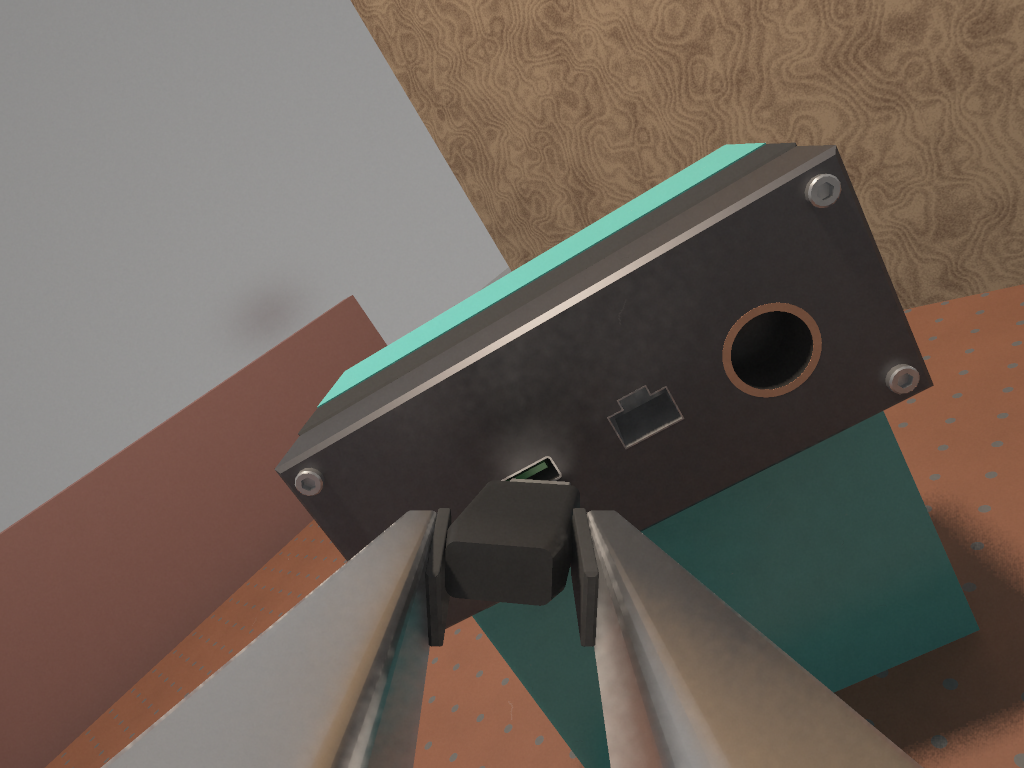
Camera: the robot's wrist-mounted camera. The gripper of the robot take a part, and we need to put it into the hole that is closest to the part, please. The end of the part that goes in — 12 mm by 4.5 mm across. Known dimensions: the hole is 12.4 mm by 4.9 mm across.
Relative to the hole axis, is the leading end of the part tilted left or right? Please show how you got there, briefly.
Leading end at x=540, y=490
30 mm back along its center line: x=515, y=538
If it were straight, that would be at x=548, y=582
The difference has a component of 29.4 px left
At about 6.37 px/mm, that's 29.4 / 6.37 = 4.6 mm
Its rear end leans asin(4.6 / 30) = 9° that way, so its leading end points right
Answer: Right
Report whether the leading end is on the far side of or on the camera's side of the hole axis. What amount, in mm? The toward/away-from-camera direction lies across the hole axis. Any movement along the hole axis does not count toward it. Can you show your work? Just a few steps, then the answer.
Leading end at x=540, y=490, hole at x=527, y=480
Gap along the axis ≈ 1.6 mm
Pushed straight in, it lands at x=540, y=487
Its miss has a component of 7.2 px away from the camera
Scale that way ≈ 4.41 px/mm
Offset = 7.2 / 4.41 = 1.6 mm
Answer: Far side, 1.6 mm
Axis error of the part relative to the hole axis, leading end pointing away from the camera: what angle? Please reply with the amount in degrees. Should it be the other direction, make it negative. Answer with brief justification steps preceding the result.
Leading end at x=540, y=490
30 mm back along its center line: x=515, y=538
If it were straight, that would be at x=548, y=582
The difference has a component of 40.9 px towards the camera
At about 5.46 px/mm, that's 40.9 / 5.46 = 7.5 mm
Its rear end leans asin(7.5 / 30) = 14° that way, so its leading end points away from the camera
Answer: 14
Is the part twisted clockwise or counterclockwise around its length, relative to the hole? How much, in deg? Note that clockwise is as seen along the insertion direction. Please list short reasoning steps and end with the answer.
Across its leading end, its midline runs from x=511, y=489 to x=570, y=492
Matched to the hole, that would run from x=514, y=504 to x=566, y=477
So it's rolled about 31° clockwise
Answer: Clockwise, 31 deg
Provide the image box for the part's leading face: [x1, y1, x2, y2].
[510, 478, 570, 503]
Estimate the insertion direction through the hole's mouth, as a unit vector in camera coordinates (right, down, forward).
[0.00, -0.33, 0.94]
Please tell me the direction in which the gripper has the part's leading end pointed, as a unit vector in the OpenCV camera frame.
[0.17, -0.09, 0.98]
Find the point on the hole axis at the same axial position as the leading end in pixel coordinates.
x=528, y=484
